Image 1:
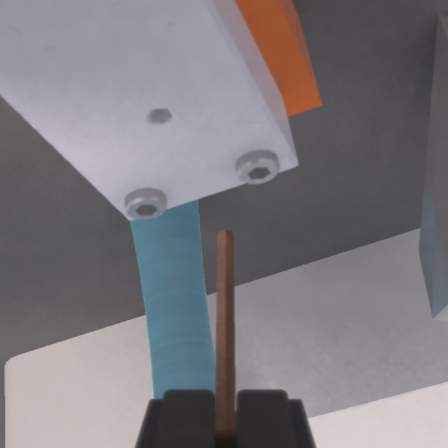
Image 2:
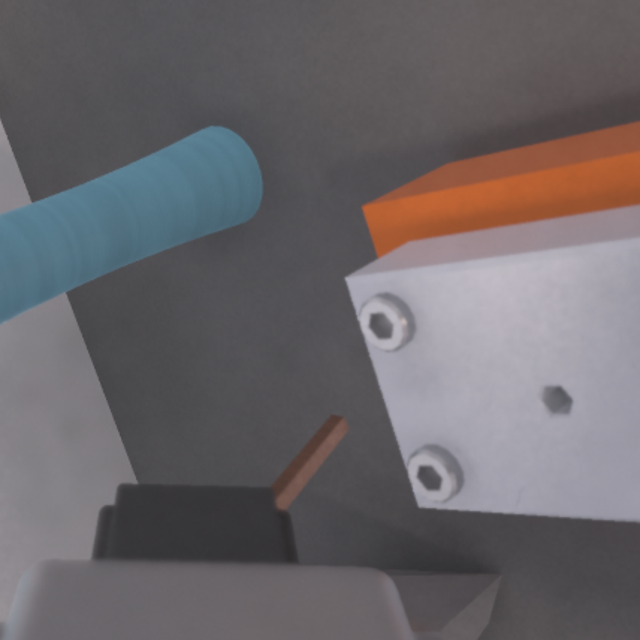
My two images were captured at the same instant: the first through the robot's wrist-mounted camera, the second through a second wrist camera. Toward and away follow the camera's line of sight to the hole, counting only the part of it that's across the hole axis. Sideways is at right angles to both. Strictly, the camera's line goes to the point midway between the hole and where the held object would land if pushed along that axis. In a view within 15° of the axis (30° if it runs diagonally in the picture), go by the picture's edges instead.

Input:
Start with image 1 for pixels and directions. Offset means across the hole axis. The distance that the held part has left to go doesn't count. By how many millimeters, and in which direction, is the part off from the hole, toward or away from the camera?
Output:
24 mm away from the camera
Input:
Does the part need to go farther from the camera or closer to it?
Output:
Closer to the camera, by 24 mm.
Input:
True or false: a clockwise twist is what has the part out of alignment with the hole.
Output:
True
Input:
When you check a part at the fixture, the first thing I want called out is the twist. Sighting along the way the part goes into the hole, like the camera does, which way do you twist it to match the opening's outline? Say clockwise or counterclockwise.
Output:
counterclockwise
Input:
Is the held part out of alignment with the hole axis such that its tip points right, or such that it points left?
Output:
right
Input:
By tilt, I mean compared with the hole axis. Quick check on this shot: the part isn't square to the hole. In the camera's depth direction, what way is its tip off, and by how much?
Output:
Away from the camera, 19.7°
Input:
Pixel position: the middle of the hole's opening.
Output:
[160, 117]
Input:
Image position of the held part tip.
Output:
[225, 235]
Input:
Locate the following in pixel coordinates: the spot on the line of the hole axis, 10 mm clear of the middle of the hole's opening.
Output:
[168, 178]
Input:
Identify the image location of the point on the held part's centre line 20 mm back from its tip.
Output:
[225, 331]
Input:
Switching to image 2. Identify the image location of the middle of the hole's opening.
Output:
[555, 401]
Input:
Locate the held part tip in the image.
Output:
[337, 425]
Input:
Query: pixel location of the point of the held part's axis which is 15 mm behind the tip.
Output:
[294, 478]
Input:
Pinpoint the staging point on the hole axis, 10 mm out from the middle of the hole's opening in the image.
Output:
[507, 443]
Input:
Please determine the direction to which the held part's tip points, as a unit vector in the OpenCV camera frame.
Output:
[0.42, -0.22, 0.88]
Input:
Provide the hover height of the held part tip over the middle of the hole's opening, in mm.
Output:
7
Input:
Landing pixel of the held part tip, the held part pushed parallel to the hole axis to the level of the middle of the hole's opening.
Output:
[370, 402]
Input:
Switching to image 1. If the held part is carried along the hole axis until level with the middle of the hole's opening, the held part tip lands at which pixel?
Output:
[219, 199]
